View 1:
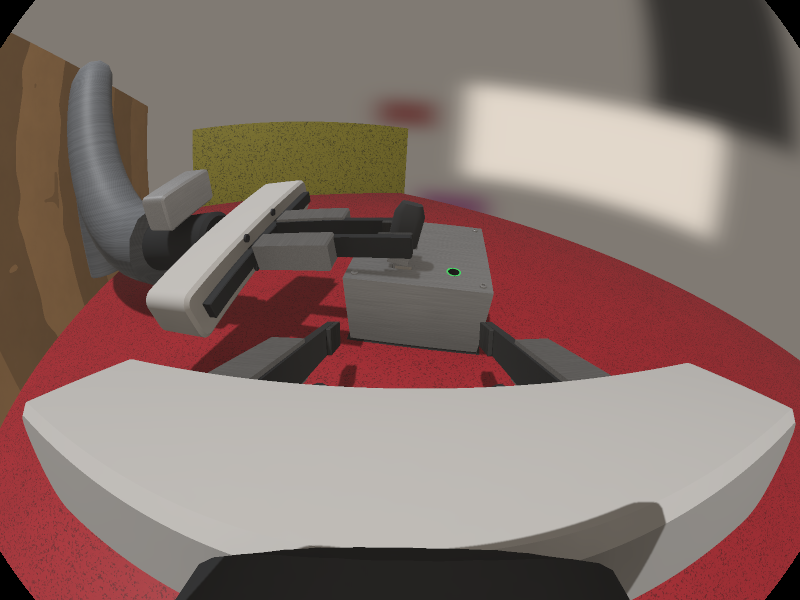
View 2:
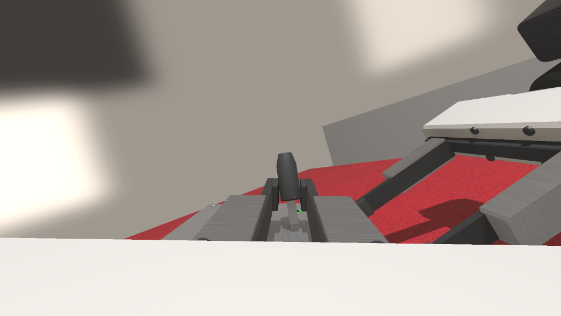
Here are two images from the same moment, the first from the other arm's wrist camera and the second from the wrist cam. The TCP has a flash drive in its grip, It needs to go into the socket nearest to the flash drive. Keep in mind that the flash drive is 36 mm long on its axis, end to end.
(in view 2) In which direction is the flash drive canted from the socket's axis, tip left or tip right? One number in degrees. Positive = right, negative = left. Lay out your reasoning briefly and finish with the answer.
Tip at (294,223)
30 mm back along its center line: (286,165)
If it were straight, that would be at (292,165)
The difference has a component of 6.3 px left
At about 1.93 px/mm, that's 6.3 / 1.93 = 3.3 mm
Its back end leans asin(3.3 / 30) = 6° that way, so its tip points right
=> 6
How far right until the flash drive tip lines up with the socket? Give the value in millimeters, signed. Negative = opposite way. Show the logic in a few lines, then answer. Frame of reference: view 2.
Tip at (294,223), socket at (294,226)
Gap along the axis ≈ 2.5 mm
Pushed straight in, it lands at (294,228)
Its miss has a component of 0.2 px right
Scale that way ≈ 1.92 px/mm
Offset = 0.2 / 1.92 = 0.1 mm
=> -0.1
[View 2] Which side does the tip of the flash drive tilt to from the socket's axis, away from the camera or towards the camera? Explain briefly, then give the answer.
If it were straight, the flash drive would be seen about 73° from end-on
It's seen about 84° from end-on
Its back end leans 84 - 73 = 11° away from the camera, so its tip points towards the camera
=> towards
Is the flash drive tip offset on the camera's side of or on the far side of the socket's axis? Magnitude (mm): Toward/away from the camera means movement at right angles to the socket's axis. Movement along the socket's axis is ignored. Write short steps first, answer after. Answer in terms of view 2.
View 2: tip at (294,223), socket at (294,226)
View 1: tip at (397,262), socket at (403,266)
Let g be the gap along the axis, d the offset away from view 2's camera, and s the offset to the right in view 2
s ≈ 0.1 mm
In view 2 it looks 1.3 mm out along the axis: 0.95 g + 0.31 d = 1.3
In view 1 it looks -3.3 mm across the axis (right is positive): 0.99 d - 0.1 s = -3.3
Solving: g = 2.5 mm, d = -3.3 mm
=> camera's side, 3.3 mm
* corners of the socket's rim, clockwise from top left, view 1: (392,263), (414,265), (413,270), (391,268)
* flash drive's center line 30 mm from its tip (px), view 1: (409,214)
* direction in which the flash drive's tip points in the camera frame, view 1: [-0.22, 0.80, 0.56]
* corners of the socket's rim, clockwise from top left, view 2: (289,222), (298,222), (299,230), (288,230)
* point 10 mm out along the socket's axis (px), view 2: (293,207)
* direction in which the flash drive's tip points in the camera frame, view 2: [0.13, 0.98, -0.13]
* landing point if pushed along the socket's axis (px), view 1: (397,266)
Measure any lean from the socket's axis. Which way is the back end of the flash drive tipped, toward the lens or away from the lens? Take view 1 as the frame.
Away from the lens
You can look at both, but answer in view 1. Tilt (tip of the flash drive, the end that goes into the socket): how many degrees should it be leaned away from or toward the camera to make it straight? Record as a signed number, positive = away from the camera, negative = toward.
5°
